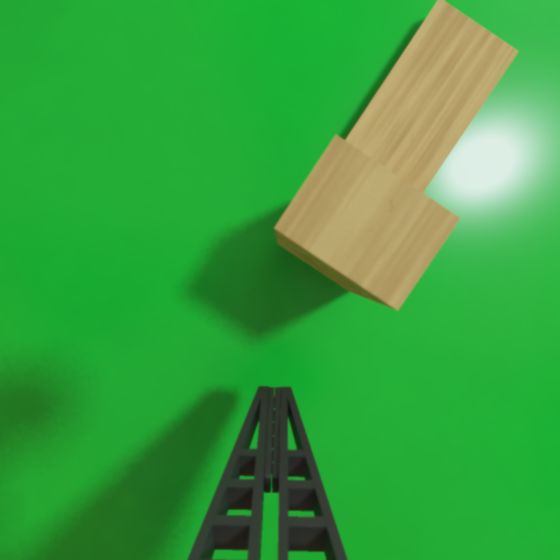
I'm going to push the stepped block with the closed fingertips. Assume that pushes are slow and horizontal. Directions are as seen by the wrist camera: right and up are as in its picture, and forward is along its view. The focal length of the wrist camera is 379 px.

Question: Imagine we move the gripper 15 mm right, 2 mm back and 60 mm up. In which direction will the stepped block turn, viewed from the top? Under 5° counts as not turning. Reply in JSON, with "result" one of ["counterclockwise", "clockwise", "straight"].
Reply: {"result": "clockwise"}

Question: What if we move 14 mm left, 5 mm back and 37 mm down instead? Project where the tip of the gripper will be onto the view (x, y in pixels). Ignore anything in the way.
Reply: (235, 505)

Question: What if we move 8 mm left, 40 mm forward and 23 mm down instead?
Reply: (258, 416)

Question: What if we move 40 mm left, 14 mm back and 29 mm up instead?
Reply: (152, 318)
